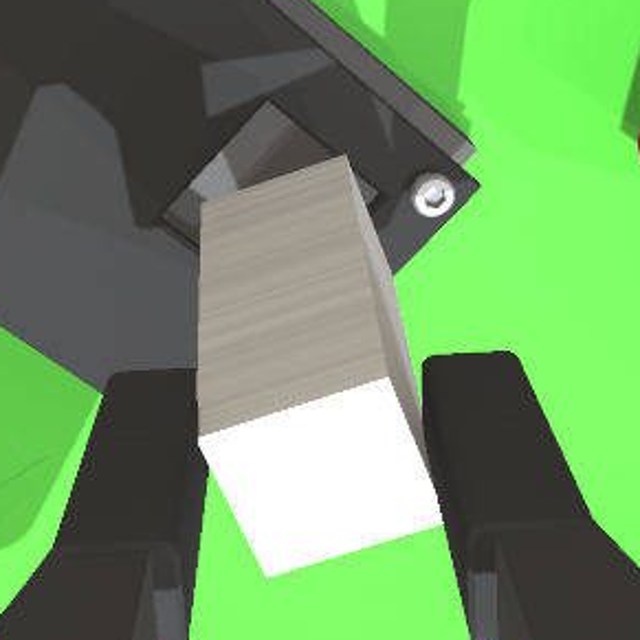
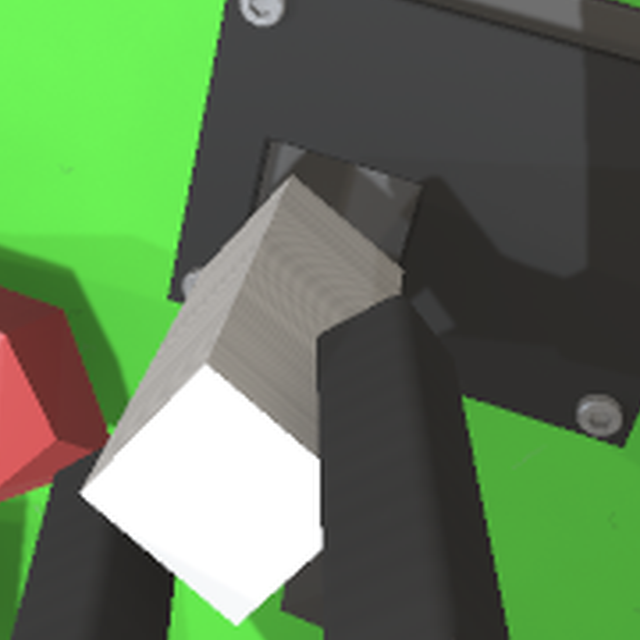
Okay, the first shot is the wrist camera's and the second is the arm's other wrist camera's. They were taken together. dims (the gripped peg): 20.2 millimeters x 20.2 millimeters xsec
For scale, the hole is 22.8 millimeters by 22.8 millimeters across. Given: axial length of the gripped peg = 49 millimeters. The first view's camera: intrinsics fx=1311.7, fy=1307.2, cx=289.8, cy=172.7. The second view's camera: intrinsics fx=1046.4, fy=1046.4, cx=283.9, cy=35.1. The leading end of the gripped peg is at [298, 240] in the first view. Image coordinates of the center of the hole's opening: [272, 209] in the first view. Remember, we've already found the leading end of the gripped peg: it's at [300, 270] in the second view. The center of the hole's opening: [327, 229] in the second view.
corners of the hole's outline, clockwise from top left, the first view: [268, 102], [383, 197], [276, 308], [159, 220]
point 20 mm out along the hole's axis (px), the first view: [297, 272]
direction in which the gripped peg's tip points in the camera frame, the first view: [-0.05, -0.46, 0.88]
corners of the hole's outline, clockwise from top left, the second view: [269, 142], [421, 188], [383, 313], [240, 268]
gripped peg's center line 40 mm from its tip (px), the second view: [240, 444]
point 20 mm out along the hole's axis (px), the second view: [298, 310]
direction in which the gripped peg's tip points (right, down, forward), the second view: [0.17, -0.23, 0.96]
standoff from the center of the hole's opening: 10.1 mm
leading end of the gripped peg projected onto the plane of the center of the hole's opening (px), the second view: [315, 232]
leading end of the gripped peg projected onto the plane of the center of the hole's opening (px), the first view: [286, 210]
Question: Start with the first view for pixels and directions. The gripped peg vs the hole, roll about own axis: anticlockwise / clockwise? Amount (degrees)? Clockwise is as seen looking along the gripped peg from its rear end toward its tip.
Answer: clockwise, 26.5 deg
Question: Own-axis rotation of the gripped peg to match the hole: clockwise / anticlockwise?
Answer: anticlockwise
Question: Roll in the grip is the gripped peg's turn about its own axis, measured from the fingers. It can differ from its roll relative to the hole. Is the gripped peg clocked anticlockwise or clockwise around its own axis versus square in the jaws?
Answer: anticlockwise
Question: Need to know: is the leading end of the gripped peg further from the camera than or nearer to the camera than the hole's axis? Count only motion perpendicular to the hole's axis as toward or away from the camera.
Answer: further
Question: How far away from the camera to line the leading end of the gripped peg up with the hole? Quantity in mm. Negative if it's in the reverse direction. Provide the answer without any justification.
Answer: -1.0
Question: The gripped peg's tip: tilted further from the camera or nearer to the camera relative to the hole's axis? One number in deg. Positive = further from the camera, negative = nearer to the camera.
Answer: -2.4
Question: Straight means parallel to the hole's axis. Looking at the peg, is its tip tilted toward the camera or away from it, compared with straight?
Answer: toward
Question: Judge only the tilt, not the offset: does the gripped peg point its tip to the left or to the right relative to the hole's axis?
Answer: right
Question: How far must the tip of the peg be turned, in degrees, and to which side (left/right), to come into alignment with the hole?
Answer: 8.3 degrees, left
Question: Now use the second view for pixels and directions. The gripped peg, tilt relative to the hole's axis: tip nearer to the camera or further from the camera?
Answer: further
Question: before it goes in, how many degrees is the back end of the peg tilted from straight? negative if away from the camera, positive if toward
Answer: +8.6°
